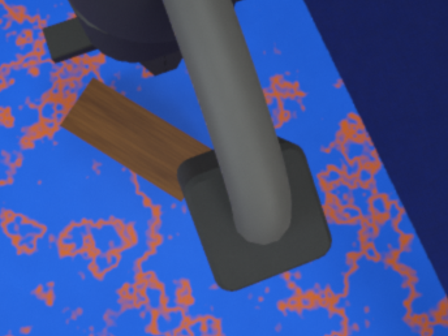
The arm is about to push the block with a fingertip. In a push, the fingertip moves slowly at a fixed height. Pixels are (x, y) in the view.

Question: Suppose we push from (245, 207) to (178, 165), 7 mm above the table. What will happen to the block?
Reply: It slides along with almost no turn.
